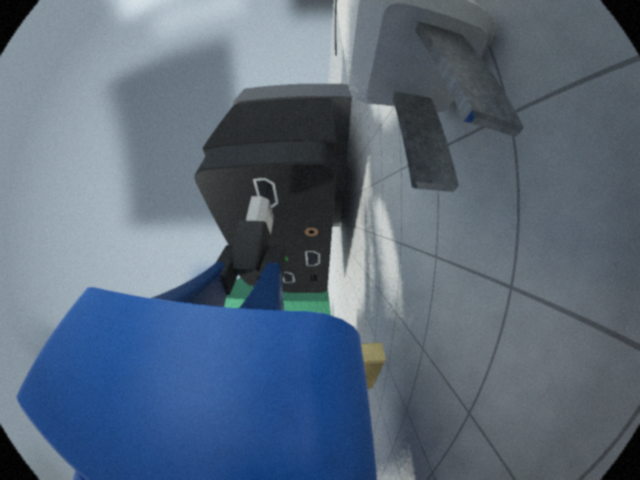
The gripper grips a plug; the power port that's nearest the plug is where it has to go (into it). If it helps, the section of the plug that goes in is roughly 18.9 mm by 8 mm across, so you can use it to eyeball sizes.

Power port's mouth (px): (266, 193)
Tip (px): (263, 208)
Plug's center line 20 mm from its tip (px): (257, 243)
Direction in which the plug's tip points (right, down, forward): [0.03, -0.88, 0.48]
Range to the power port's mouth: 12.3 cm
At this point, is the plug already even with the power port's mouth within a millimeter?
No
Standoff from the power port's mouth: 10.1 mm
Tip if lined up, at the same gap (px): (263, 207)
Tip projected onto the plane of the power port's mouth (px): (266, 193)
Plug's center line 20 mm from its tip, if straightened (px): (257, 240)
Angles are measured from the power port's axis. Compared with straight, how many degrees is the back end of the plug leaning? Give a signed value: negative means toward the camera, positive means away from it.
+6°
